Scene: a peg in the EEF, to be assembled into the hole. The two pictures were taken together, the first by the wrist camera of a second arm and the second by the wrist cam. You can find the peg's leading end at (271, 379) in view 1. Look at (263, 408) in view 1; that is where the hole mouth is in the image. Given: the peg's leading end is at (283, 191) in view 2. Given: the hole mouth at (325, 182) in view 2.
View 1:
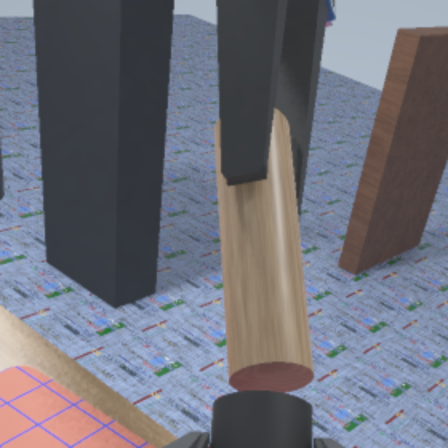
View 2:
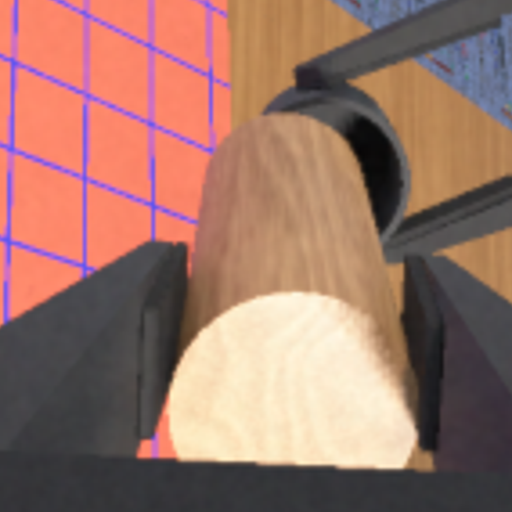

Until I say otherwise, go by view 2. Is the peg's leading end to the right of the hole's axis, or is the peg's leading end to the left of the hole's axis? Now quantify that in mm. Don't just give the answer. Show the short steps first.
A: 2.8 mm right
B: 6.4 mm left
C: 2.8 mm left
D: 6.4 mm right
Tip at (283, 191), hole at (325, 182)
Gap along the axis ≈ 11.0 mm
Pushed straight in, it lands at (284, 182)
Its miss has a component of 41.0 px to the left
Scale that way ≈ 6.4 px/mm
Offset = 41.0 / 6.4 = 6.4 mm
Final answer: B

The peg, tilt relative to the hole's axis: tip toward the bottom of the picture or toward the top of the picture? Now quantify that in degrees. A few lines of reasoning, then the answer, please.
Tip at (283, 191)
50 mm back along its center line: (288, 296)
If it were straight, that would be at (275, 250)
The difference has a component of 46.1 px toward the bottom of the picture
At about 8.39 px/mm, that's 46.1 / 8.39 = 5.5 mm
Its rear end leans asin(5.5 / 50) = 6° that way, so its tip points toward the top of the picture
Final answer: Up, 6°

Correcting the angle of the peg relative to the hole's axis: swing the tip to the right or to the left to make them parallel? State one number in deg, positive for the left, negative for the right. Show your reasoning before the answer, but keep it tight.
Tip at (283, 191)
50 mm back along its center line: (288, 296)
If it were straight, that would be at (275, 250)
The difference has a component of 12.7 px to the right
At about 8.54 px/mm, that's 12.7 / 8.54 = 1.5 mm
Its rear end leans asin(1.5 / 50) = 2° that way, so its tip points to the left
Final answer: -2
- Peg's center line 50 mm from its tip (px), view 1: (259, 226)
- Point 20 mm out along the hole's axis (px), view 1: (266, 340)
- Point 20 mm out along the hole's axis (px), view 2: (326, 200)
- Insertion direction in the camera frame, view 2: [-0.03, -0.15, 0.99]
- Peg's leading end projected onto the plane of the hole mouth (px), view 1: (269, 416)

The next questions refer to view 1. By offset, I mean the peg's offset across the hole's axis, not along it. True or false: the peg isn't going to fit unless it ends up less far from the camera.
True

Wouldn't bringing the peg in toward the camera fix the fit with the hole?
Yes
